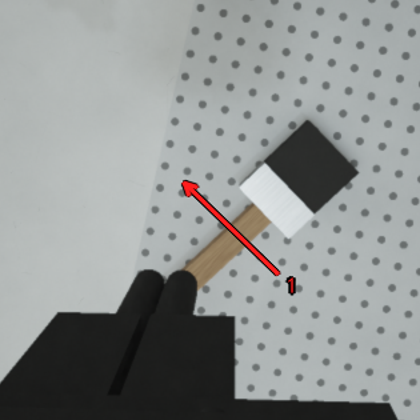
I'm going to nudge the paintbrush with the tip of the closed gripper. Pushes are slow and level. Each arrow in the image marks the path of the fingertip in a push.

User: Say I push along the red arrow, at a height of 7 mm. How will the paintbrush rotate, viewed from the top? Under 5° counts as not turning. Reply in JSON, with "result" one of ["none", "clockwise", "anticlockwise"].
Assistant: {"result": "clockwise"}
